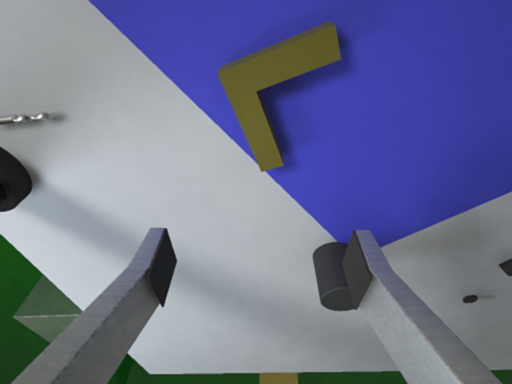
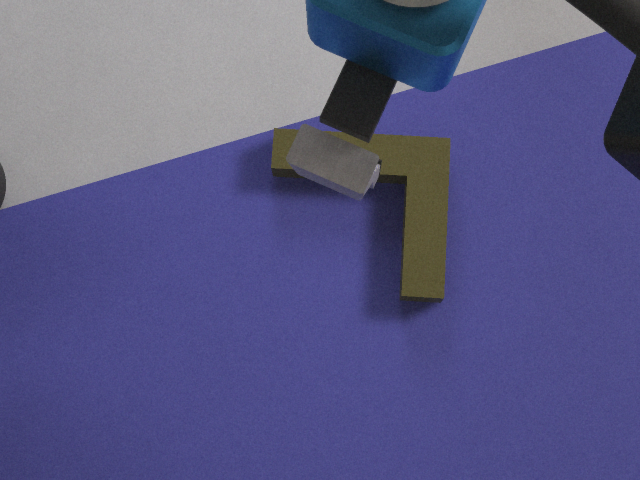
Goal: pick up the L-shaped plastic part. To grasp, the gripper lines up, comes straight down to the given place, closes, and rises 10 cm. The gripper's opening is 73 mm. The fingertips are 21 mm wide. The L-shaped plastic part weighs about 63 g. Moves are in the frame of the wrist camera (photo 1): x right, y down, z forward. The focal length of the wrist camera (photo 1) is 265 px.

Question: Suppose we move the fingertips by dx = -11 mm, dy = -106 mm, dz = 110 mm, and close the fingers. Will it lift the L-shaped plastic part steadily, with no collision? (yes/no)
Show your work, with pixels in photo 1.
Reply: Open fingertips: (200, 91) and (288, 91)
Their height above the table: 6 mm
Way in: clear.
The fingers overlap it by 13 mm from their tips.
Width at the pads: 36 mm
Once gripped, the pads press on it about 15° from head-on.
Weight: about 63 g
Center of mass: (268, 96), 18 mm horizontally from the middle of where it's gripped
The pads can hold that.
Answer: yes

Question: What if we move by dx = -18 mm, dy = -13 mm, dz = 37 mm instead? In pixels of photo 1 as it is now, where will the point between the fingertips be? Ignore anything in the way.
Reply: (226, 209)

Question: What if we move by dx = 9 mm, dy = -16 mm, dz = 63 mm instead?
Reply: (271, 202)
